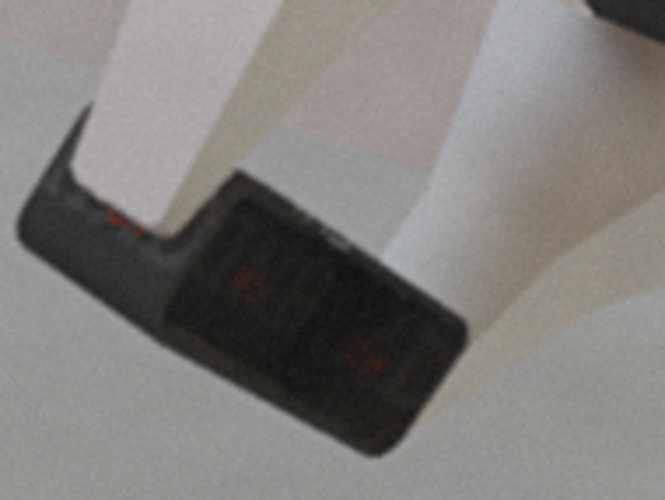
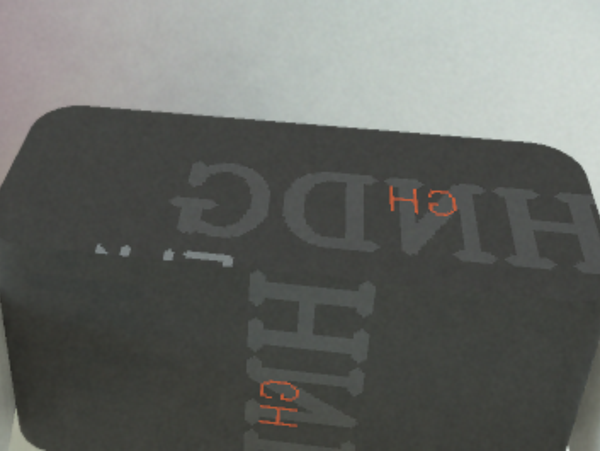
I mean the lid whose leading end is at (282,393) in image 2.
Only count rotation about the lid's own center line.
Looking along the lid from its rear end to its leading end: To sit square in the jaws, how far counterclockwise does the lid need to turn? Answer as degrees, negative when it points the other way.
8

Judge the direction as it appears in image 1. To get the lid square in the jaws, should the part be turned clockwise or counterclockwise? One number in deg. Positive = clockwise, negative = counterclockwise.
8
